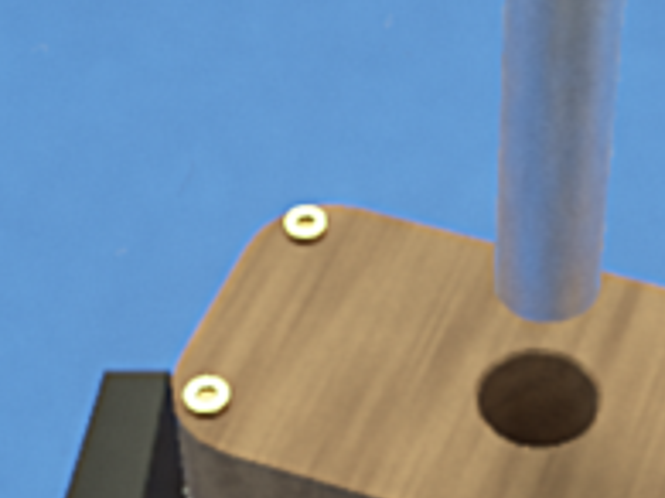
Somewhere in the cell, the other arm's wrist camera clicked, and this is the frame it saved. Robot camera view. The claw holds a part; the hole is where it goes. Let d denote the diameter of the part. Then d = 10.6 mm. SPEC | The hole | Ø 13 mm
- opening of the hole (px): (538, 397)
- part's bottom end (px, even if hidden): (546, 292)
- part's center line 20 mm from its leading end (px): (555, 141)
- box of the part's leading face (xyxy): [504, 263, 587, 322]
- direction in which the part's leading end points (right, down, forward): [-0.01, 0.70, 0.72]
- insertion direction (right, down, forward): [0.00, 0.67, 0.75]
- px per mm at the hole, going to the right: 9.4
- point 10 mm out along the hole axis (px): (541, 336)
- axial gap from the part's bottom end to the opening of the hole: 16.0 mm
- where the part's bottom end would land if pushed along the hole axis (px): (540, 392)
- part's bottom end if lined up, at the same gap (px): (543, 297)

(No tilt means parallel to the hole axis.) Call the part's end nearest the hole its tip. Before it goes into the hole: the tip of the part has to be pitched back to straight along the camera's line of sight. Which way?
Away from the lens

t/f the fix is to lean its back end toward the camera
true

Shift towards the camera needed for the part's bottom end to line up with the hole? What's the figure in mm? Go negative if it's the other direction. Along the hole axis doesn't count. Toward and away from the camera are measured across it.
0.7
